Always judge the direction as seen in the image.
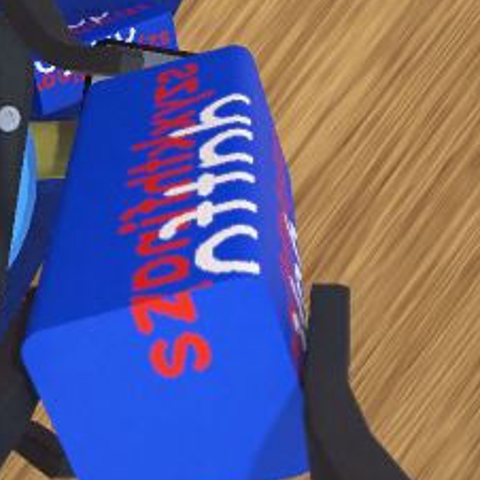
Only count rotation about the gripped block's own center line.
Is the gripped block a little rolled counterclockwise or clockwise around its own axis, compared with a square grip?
Counterclockwise
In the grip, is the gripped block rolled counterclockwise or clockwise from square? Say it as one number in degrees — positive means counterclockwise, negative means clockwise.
14
